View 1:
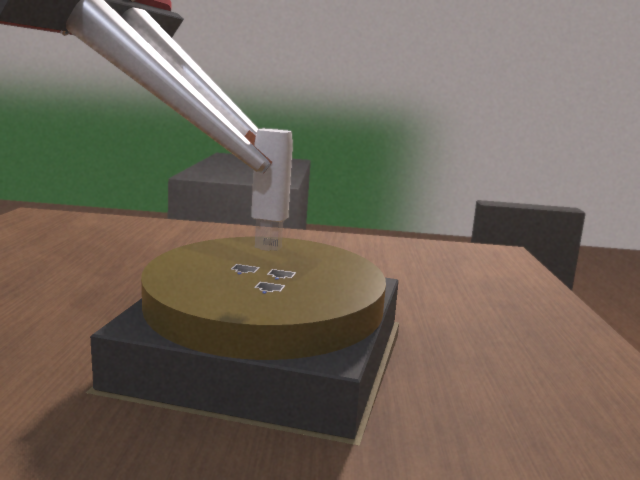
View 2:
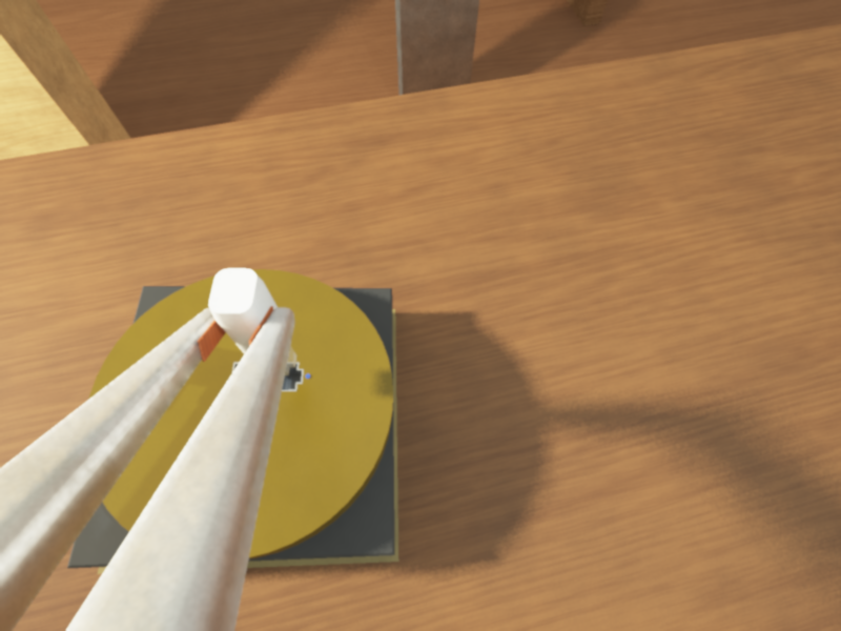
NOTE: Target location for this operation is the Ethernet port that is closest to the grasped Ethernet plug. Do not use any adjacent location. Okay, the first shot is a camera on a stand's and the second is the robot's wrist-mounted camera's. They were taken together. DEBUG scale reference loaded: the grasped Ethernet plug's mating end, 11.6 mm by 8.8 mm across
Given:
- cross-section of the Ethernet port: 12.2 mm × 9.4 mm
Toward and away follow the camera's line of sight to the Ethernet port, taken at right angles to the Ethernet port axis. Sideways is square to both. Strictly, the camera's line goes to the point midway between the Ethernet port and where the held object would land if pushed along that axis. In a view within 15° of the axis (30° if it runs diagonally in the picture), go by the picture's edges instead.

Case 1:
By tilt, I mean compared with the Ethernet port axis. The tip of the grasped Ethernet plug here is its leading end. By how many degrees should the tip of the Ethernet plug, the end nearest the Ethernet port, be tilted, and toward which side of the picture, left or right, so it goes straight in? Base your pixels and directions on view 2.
3° to the left
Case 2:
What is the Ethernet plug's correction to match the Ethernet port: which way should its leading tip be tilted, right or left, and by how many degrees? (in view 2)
Left, 3 degrees
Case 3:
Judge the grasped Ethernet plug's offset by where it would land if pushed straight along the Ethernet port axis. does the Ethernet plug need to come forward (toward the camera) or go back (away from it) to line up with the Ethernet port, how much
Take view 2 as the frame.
back, 1.6 mm
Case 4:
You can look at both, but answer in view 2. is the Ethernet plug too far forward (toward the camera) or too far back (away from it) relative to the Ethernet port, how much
too far forward, 1.6 mm
